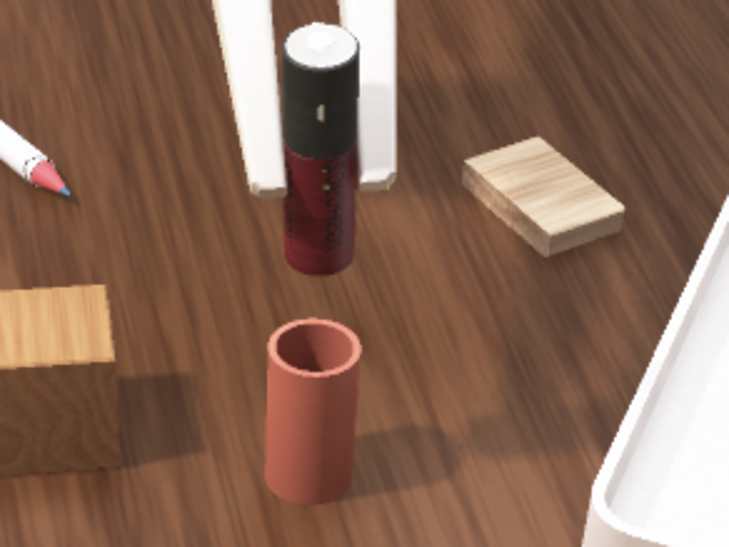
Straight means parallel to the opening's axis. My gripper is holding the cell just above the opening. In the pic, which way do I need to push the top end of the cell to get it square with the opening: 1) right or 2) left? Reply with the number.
1
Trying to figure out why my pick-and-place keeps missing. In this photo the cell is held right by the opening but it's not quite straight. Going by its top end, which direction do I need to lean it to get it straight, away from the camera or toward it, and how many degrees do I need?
Away from the camera, 6°
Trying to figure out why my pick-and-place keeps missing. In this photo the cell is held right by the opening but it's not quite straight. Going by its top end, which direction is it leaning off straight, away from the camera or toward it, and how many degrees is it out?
Toward the camera, 6°
